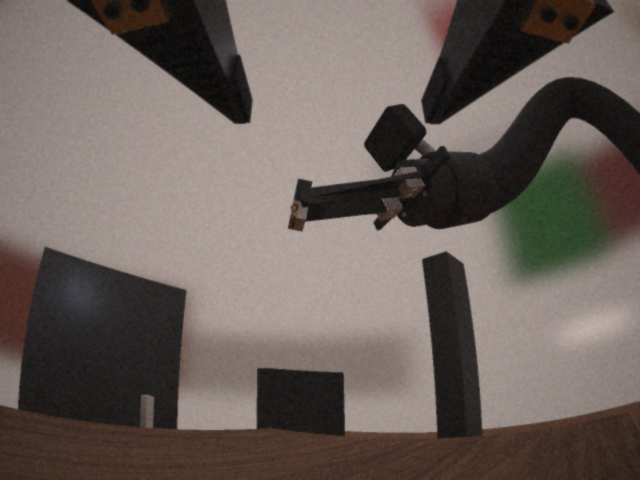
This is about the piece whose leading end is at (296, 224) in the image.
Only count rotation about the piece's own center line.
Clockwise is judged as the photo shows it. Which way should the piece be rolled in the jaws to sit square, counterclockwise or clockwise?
clockwise

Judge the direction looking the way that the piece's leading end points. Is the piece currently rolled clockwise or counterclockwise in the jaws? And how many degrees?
clockwise, 8°

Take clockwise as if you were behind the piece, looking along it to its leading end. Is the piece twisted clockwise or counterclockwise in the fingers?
clockwise
